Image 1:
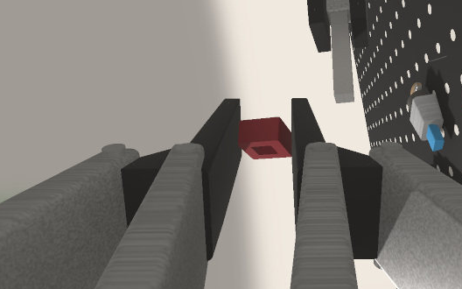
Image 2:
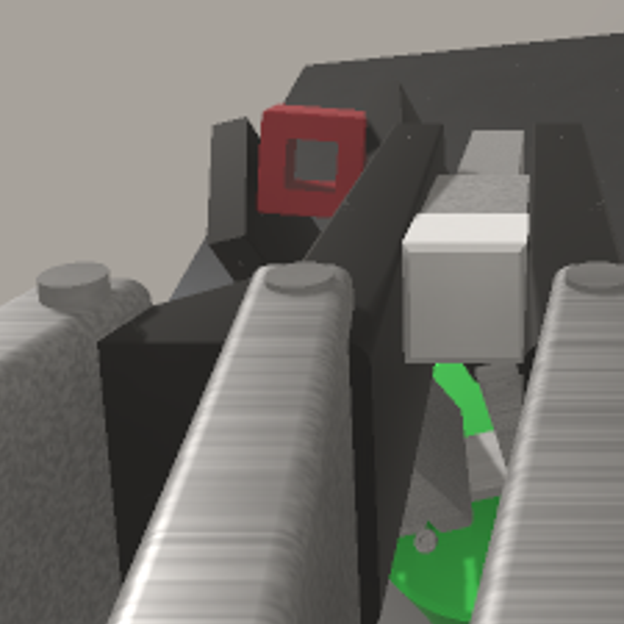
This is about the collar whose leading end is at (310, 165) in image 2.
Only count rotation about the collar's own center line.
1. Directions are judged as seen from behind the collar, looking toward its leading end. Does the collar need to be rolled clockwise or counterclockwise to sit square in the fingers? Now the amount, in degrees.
19° clockwise
